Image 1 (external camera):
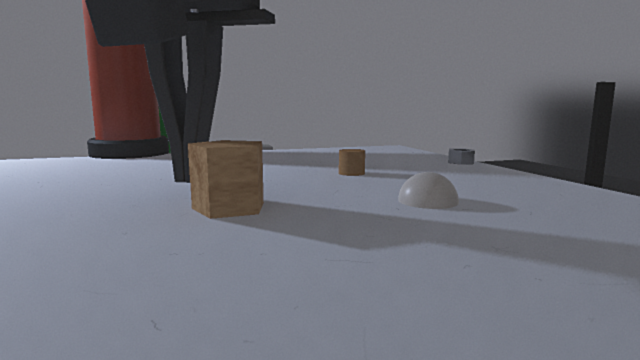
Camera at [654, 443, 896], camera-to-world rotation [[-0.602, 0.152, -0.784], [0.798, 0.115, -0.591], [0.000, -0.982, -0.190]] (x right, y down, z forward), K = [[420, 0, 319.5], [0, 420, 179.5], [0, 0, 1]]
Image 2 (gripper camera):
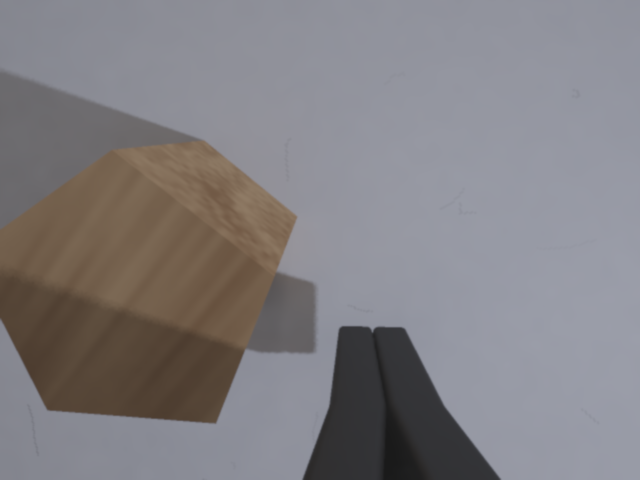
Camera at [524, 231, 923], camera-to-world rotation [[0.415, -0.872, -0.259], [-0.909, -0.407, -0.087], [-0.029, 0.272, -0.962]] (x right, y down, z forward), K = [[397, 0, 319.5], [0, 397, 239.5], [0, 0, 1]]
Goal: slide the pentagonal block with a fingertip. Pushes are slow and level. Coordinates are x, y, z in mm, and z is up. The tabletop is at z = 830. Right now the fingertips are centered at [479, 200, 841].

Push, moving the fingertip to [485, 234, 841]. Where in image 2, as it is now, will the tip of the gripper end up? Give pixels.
[243, 285]

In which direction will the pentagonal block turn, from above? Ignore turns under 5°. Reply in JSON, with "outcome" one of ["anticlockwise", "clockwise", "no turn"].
{"outcome": "no turn"}
